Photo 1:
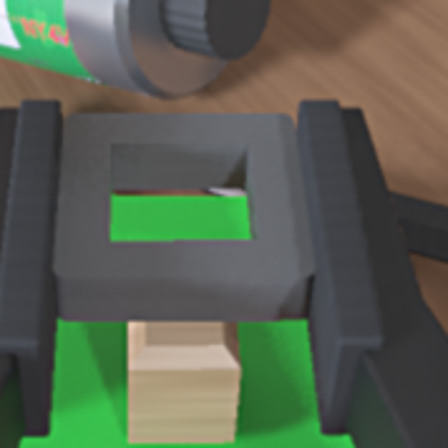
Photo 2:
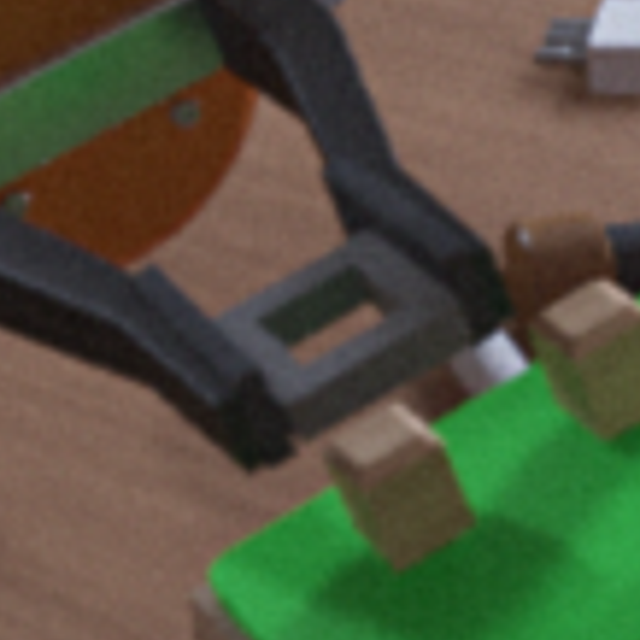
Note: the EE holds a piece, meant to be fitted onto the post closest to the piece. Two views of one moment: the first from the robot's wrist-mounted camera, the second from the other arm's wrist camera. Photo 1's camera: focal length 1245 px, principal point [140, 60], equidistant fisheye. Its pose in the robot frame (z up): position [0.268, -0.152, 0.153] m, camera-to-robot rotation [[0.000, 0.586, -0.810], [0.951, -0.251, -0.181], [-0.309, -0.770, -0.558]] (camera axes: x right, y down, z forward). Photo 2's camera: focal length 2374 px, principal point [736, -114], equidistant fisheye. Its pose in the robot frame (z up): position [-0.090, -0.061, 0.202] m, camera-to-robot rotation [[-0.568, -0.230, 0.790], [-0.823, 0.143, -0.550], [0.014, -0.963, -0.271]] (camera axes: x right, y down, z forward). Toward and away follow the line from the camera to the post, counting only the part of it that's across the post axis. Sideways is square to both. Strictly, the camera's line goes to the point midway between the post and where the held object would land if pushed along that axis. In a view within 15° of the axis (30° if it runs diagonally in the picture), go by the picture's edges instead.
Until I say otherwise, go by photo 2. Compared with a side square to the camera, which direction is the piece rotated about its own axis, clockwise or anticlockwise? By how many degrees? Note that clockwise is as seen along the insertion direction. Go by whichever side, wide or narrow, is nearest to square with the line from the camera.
Anticlockwise, 14.6°
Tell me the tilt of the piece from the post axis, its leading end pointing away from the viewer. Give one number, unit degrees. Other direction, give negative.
-0.1
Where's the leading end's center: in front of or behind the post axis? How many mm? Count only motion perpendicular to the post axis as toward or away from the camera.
Behind, 0.5 mm
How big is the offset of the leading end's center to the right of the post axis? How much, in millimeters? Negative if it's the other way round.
0.6
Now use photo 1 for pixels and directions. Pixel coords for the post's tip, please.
[183, 316]
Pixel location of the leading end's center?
[180, 236]
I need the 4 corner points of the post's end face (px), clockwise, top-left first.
[144, 289], [220, 288], [223, 345], [145, 345]
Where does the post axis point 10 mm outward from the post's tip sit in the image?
[185, 257]
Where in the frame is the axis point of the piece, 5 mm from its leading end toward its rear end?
[181, 203]
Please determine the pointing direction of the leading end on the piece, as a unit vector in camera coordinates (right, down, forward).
[0.00, 0.81, 0.59]
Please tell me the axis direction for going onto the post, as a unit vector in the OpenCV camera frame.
[0.00, 0.81, 0.59]
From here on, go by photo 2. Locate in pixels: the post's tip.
[376, 436]
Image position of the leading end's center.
[345, 354]
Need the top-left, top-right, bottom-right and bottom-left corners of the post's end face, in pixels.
[333, 439], [389, 406], [420, 433], [363, 468]
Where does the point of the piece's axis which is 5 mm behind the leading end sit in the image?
[333, 325]
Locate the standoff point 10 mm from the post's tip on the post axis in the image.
[352, 380]
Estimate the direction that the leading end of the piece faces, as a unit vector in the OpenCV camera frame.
[0.24, 0.87, 0.43]
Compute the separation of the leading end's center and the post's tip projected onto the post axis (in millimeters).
13.8 mm
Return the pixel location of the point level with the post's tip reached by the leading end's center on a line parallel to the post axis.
[379, 433]
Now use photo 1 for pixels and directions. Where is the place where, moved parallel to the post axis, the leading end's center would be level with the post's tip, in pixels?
[177, 318]
